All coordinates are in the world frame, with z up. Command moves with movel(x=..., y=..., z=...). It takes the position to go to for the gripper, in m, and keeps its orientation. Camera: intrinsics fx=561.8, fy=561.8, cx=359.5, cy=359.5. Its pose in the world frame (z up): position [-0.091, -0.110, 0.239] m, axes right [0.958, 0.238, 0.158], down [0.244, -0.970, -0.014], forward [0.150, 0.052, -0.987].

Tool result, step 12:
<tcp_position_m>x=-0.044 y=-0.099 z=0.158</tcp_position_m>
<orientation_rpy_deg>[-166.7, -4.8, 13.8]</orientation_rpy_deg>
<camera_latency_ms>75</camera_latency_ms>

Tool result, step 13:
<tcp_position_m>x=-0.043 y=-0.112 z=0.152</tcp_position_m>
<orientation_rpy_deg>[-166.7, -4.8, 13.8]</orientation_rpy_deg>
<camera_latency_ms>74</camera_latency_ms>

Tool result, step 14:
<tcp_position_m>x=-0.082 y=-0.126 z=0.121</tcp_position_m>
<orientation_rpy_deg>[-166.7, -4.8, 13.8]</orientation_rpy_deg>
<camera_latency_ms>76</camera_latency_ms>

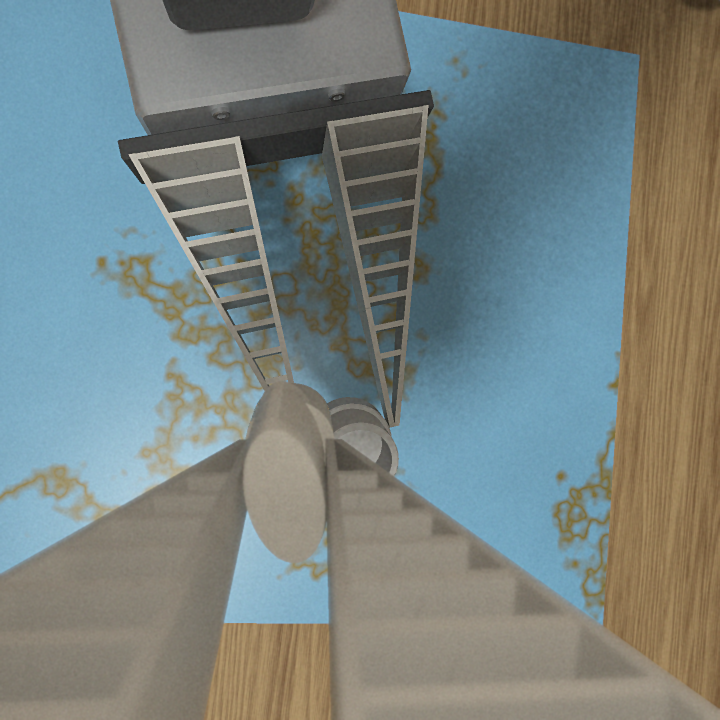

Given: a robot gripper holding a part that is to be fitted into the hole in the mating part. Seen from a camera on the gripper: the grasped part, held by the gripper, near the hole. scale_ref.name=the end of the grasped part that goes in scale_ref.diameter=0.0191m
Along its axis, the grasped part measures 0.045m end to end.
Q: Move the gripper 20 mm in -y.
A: movel(x=-0.082, y=-0.146, z=0.121)
